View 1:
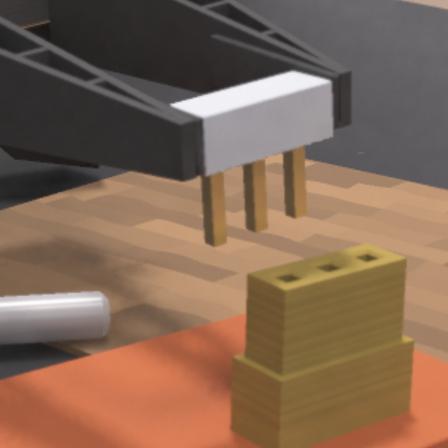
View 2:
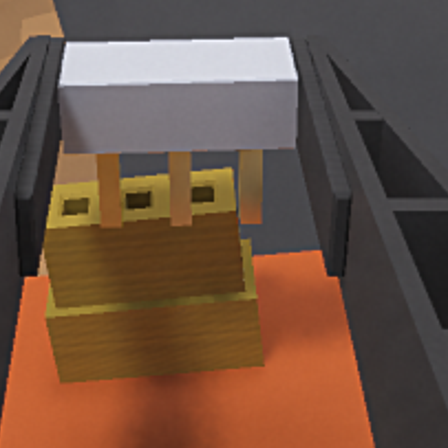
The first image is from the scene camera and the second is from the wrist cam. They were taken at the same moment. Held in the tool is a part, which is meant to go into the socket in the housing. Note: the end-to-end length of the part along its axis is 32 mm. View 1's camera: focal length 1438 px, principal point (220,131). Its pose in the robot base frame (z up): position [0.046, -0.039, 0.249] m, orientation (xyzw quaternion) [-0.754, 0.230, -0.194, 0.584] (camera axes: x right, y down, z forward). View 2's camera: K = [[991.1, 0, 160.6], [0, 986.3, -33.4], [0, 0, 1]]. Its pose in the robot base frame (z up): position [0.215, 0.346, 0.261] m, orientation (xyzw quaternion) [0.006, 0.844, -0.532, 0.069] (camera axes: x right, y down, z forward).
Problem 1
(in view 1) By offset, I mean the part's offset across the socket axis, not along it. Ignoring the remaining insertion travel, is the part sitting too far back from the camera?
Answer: Yes.
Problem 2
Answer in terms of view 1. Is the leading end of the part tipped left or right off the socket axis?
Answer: Right
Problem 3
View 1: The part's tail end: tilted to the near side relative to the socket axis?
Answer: Yes
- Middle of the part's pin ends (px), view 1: (256,228)
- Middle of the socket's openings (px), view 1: (328,265)
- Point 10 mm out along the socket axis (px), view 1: (330,223)
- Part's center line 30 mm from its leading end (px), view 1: (250,102)
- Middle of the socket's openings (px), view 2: (137,197)
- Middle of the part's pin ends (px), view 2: (181,218)
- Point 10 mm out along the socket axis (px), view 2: (130,155)
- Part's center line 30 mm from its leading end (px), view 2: (177,71)
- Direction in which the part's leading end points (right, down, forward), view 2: [0.03, 0.90, 0.43]
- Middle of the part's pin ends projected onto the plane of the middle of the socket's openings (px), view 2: (185,246)
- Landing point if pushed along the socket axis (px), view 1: (256,255)
